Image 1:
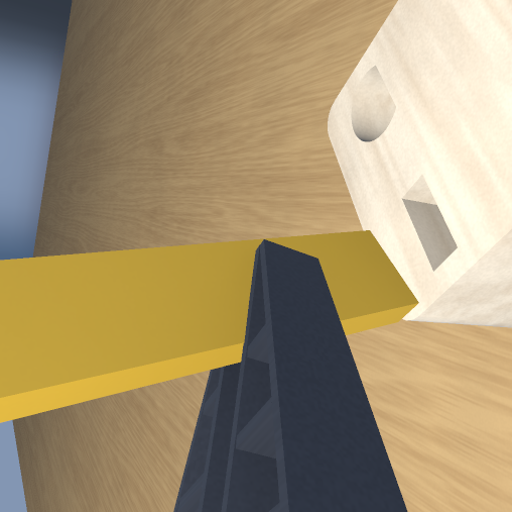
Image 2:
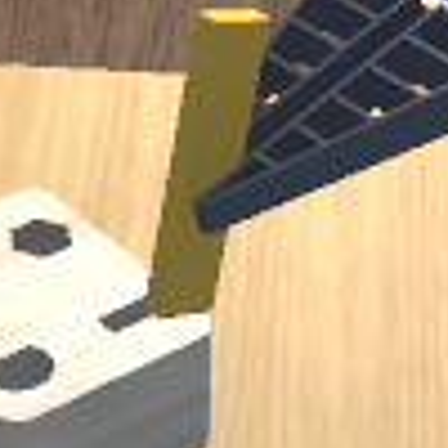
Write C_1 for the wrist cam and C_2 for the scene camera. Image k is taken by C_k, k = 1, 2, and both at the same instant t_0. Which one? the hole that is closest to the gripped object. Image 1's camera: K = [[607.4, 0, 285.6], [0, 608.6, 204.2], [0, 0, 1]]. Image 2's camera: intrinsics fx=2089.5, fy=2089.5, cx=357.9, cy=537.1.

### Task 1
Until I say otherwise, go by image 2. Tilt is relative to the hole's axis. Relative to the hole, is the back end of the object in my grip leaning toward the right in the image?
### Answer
Yes
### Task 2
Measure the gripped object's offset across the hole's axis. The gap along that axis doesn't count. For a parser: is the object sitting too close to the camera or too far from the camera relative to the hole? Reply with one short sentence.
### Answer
It is too close to the camera.
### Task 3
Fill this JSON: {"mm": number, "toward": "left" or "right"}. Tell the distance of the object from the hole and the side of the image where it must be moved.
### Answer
{"mm": 13, "toward": "left"}
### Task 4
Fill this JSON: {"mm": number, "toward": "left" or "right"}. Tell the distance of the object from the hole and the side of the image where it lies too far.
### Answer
{"mm": 13, "toward": "right"}
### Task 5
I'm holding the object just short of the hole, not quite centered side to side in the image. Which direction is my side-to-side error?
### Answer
Rightward.
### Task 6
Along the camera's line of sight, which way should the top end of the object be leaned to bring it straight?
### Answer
Toward the camera
